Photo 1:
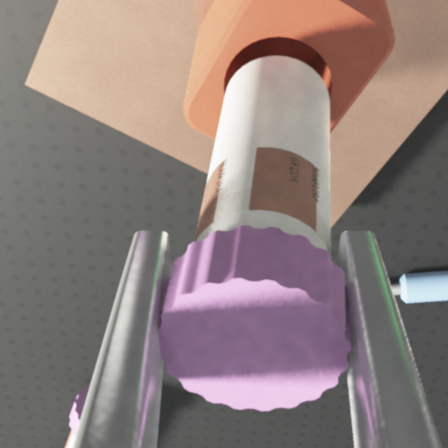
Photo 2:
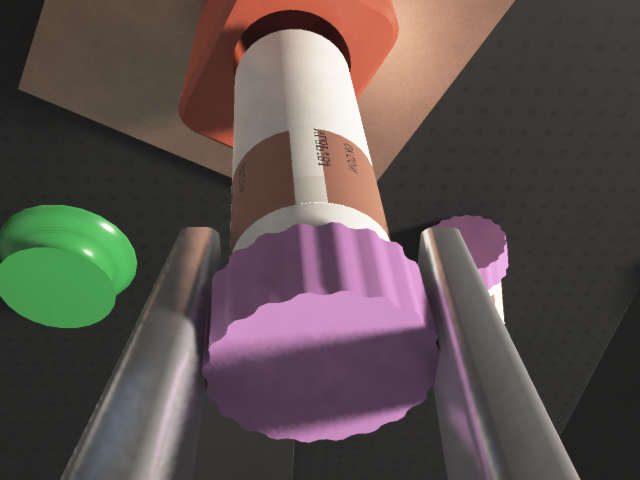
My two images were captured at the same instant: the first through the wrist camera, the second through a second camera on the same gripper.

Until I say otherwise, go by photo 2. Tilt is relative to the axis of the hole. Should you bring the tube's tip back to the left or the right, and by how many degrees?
The right, 3°
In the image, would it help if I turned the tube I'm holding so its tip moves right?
Yes
